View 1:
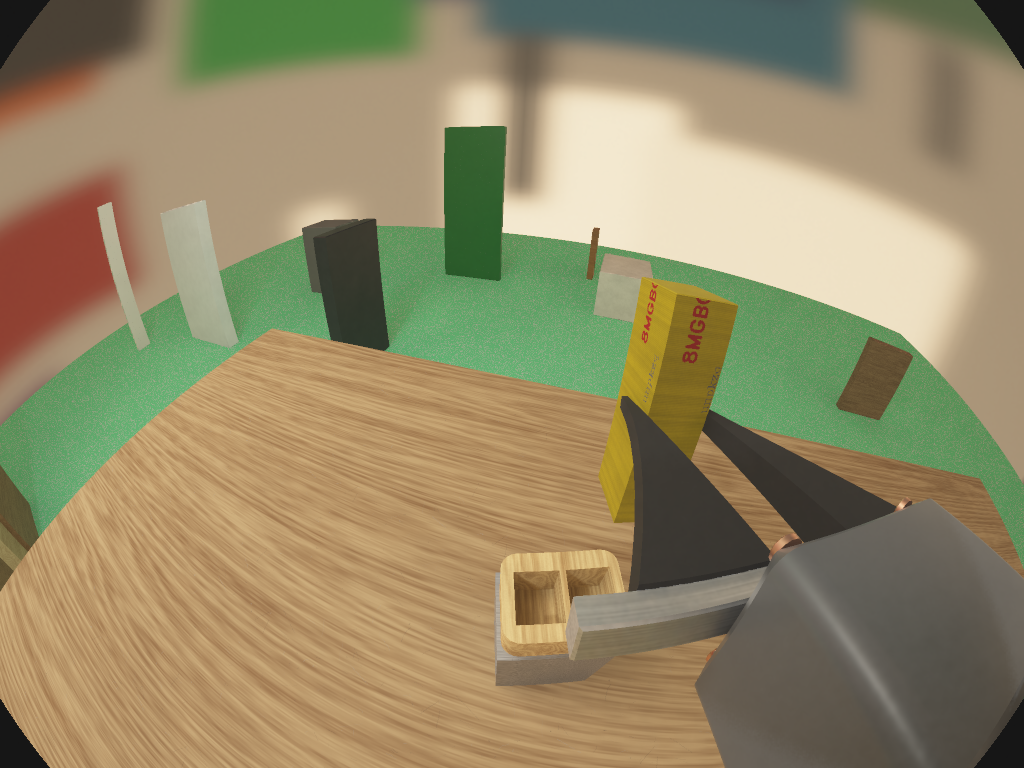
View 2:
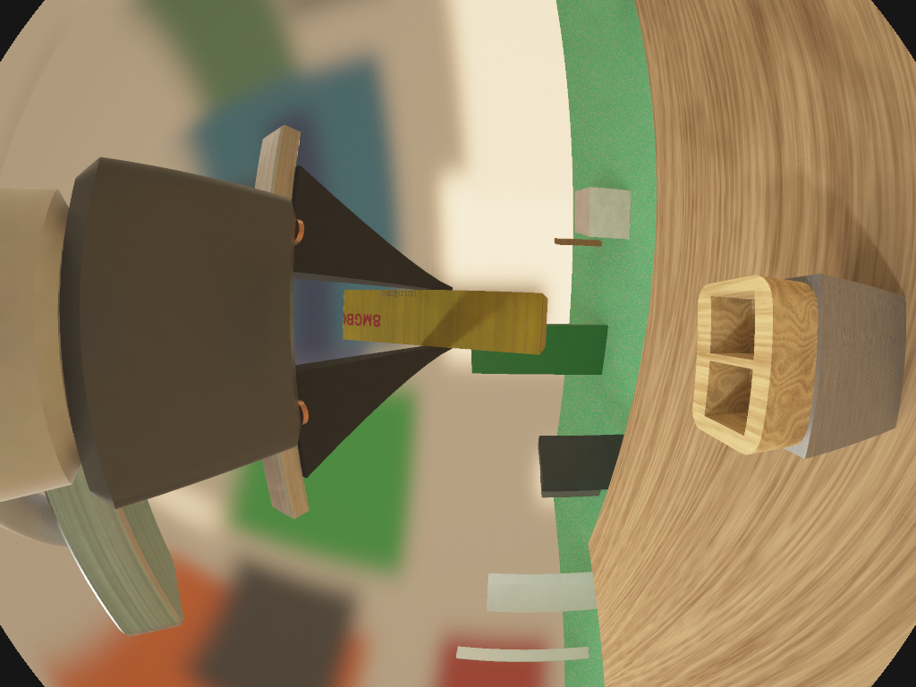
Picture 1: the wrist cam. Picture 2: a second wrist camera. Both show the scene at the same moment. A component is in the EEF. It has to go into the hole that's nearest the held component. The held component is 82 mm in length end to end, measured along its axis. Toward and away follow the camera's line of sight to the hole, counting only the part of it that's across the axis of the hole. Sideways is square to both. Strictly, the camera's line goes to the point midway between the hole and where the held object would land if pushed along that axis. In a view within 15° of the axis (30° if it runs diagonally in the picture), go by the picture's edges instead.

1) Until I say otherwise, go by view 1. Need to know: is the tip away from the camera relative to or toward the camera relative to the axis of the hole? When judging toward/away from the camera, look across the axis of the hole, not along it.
Away

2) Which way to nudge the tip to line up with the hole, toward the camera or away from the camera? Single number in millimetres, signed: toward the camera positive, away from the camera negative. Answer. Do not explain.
+3.7

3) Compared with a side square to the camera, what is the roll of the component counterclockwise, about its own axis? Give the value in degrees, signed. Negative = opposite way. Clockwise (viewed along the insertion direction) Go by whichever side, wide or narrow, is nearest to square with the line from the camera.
+29

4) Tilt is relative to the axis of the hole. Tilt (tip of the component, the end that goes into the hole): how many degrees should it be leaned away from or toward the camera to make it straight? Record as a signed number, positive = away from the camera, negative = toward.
10°

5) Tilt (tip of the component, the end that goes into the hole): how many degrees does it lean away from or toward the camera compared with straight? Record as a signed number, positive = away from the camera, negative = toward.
-10°

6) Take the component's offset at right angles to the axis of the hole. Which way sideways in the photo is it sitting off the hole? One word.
left

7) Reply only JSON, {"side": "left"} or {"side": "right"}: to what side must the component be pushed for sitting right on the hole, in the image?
{"side": "right"}
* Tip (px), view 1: (630,498)
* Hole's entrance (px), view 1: (592,593)
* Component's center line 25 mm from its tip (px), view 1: (647,446)
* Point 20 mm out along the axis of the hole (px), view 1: (600,578)
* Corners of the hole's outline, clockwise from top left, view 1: (565,570), (609,566), (620,616), (572,622)
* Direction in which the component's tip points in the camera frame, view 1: [-0.09, 0.90, 0.42]
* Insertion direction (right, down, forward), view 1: [-0.05, 0.82, 0.58]
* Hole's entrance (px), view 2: (731,324)
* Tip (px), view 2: (544,323)
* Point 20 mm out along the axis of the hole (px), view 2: (695,323)
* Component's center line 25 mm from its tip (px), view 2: (481,319)
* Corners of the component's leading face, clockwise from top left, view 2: (543,293), (547,297), (545,347), (540,354)
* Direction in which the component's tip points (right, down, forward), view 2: [0.95, 0.07, -0.31]
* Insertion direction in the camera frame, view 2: [0.99, 0.01, -0.14]
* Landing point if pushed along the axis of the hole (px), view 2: (724,327)
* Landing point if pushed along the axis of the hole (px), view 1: (588,585)
